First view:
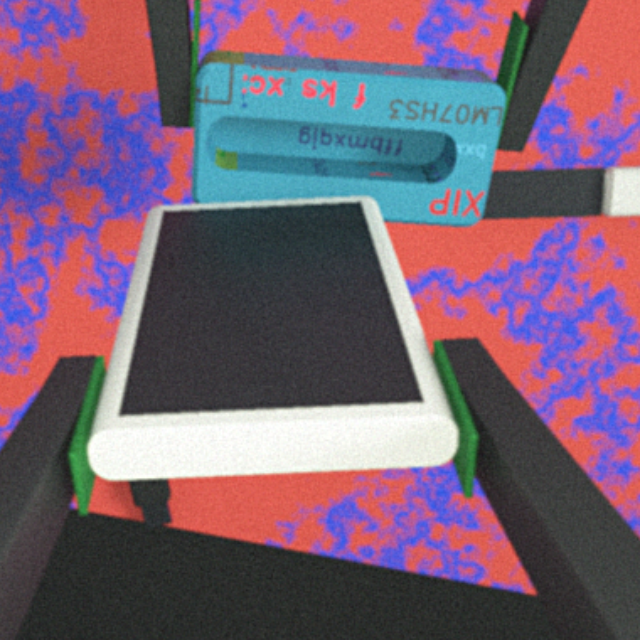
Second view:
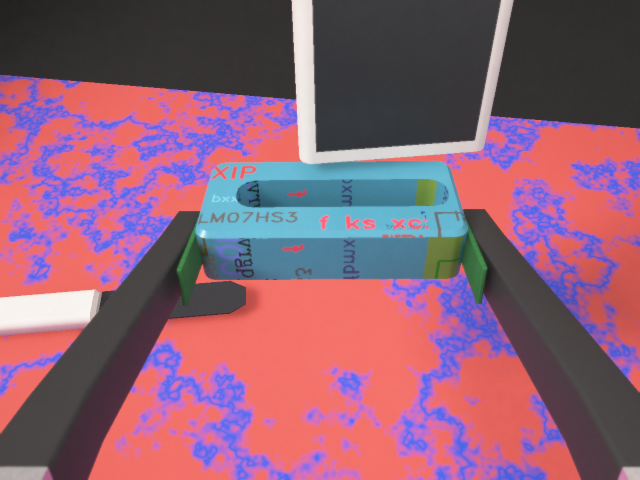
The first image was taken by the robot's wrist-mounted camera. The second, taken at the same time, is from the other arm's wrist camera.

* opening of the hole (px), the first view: [332, 150]
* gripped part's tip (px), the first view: [262, 218]
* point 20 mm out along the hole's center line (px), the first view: [338, 172]
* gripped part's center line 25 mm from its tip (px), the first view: [263, 250]
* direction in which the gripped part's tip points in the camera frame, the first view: [-0.01, -0.49, 0.87]
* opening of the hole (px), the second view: [342, 192]
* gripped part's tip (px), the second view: [392, 150]
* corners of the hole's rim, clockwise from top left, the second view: [239, 180], [444, 178], [451, 205], [233, 207]
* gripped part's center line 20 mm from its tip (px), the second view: [396, 99]
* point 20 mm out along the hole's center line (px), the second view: [342, 141]
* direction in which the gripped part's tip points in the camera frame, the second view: [0.02, 0.76, 0.65]
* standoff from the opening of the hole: 4 mm
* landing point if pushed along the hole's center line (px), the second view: [391, 159]
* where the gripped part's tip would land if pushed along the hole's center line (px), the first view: [262, 213]
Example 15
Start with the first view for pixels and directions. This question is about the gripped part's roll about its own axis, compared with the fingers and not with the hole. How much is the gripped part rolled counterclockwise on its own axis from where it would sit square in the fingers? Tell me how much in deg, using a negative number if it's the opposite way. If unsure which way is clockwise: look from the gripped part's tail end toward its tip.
0
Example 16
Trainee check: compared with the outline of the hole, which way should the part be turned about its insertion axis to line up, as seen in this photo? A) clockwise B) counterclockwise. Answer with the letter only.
A
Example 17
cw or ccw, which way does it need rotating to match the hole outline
cw
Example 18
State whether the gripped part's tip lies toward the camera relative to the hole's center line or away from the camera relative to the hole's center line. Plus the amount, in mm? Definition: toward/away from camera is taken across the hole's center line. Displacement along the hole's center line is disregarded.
15 mm away
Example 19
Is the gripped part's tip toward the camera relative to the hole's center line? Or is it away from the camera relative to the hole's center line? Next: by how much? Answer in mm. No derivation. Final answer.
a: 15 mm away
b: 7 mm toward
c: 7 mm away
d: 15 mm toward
a
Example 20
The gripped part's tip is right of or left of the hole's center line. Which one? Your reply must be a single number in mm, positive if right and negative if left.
-23
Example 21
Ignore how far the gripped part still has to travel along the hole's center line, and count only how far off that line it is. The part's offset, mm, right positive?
-23 mm
